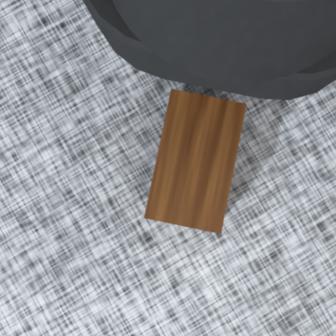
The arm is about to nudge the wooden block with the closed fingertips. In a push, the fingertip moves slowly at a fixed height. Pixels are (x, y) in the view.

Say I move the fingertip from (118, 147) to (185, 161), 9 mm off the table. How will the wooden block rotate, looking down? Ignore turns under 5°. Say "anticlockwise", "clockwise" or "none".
none
